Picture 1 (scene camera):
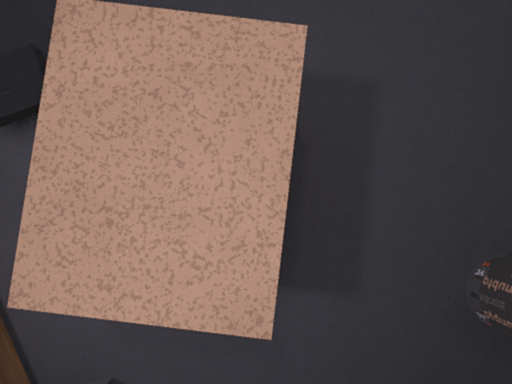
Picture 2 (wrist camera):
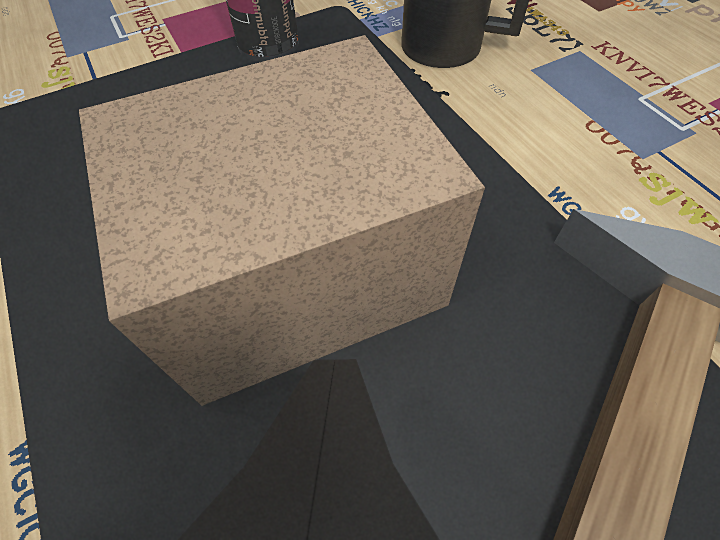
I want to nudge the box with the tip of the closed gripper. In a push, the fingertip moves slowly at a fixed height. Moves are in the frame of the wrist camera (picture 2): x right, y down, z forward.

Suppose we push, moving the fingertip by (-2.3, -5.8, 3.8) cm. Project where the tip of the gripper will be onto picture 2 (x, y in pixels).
(286, 215)

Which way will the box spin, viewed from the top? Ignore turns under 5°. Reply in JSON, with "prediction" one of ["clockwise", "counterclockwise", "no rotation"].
{"prediction": "no rotation"}
